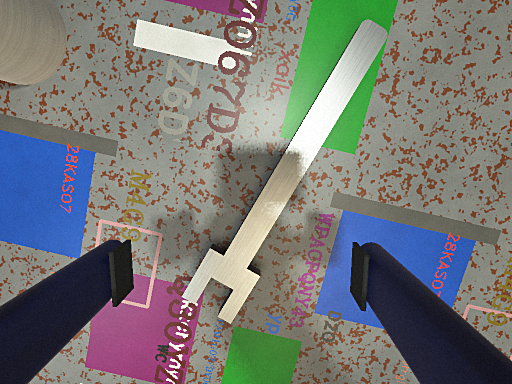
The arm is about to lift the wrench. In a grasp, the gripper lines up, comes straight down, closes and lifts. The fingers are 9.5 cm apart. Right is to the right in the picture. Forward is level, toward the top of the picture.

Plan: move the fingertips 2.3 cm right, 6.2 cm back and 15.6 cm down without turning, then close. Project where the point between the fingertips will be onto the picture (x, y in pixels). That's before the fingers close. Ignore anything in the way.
(277, 264)

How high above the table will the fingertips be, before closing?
0.6 cm

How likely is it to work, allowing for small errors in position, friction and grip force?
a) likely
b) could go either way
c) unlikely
c
